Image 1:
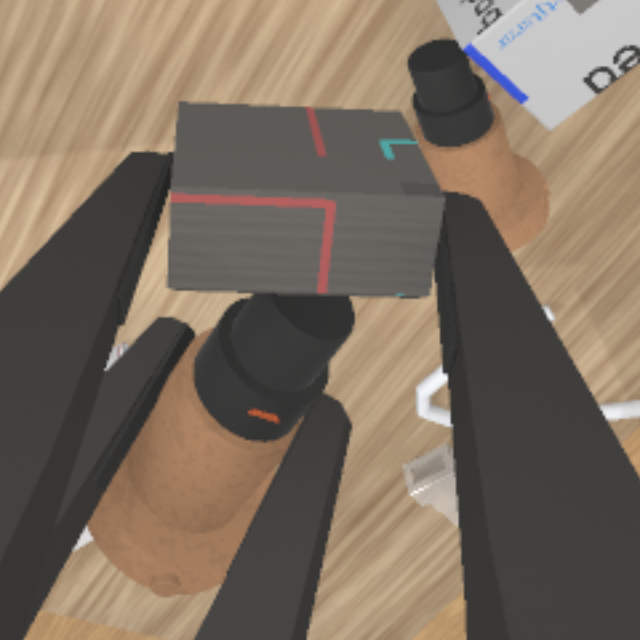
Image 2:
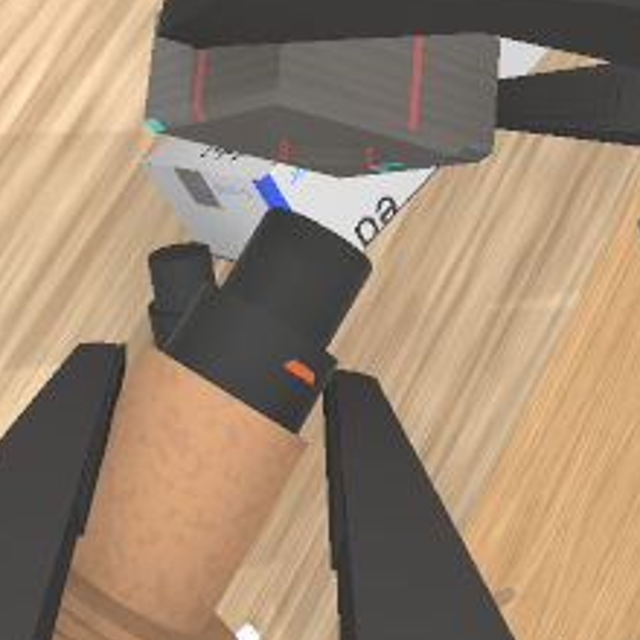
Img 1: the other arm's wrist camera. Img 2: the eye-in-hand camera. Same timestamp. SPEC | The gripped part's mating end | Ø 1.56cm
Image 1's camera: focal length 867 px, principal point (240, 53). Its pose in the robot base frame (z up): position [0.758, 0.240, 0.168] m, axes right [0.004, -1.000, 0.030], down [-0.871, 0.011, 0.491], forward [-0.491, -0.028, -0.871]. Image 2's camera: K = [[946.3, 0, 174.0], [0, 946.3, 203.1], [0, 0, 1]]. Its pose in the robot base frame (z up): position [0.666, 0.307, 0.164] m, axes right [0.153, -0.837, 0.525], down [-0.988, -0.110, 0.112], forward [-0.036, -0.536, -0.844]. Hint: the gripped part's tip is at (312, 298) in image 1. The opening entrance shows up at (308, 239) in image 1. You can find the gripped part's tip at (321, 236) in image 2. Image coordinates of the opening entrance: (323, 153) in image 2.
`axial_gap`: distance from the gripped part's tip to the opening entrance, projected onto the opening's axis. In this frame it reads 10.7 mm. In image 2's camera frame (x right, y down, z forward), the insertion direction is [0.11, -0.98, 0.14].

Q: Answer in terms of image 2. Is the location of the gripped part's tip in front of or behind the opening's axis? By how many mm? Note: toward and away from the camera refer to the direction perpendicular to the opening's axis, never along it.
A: 2 mm behind

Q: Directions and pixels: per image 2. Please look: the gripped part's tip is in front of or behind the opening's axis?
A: Behind

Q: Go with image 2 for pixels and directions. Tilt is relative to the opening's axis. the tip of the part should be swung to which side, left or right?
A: left

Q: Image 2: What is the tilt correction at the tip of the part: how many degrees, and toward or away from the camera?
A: 4.4° toward the camera

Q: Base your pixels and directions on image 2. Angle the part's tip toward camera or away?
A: toward
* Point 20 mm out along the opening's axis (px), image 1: (297, 351)
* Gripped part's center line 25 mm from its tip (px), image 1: (243, 391)
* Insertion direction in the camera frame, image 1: [0.06, -0.94, -0.33]
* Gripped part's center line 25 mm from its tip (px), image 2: (221, 405)
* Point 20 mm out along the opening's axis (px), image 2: (309, 307)
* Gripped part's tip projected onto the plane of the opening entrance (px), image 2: (328, 156)
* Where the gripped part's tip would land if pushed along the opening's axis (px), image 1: (318, 237)

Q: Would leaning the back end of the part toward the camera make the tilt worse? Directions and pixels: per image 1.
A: No

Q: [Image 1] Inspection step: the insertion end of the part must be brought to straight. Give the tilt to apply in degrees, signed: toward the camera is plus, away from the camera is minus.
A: -10.0°
